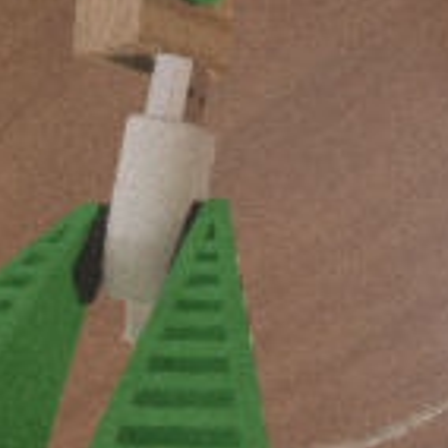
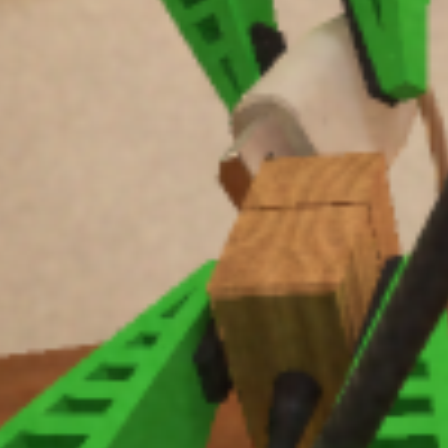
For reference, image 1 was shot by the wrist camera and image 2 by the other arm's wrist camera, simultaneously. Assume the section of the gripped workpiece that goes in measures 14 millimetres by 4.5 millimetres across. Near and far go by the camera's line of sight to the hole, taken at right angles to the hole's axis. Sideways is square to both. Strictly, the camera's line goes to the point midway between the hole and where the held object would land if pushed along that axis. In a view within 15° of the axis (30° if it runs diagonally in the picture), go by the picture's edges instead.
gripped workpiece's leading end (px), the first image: [187, 64]
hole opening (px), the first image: [153, 67]
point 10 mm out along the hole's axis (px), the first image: [149, 132]
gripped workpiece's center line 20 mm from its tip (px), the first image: [160, 204]
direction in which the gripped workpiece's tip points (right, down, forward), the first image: [0.16, -0.98, 0.09]
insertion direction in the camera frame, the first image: [-0.02, -0.99, 0.16]
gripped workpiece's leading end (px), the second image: [256, 213]
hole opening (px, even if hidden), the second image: [341, 245]
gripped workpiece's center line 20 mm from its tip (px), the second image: [327, 123]
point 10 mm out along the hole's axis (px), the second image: [357, 196]
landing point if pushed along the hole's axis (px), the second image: [251, 223]
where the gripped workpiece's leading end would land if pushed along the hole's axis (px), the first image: [188, 51]
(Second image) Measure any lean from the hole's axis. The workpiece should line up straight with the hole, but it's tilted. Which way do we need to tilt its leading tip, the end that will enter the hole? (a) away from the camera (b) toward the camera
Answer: b
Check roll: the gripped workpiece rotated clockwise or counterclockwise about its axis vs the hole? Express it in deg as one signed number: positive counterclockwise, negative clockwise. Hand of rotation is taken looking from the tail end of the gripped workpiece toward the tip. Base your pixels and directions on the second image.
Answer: -23
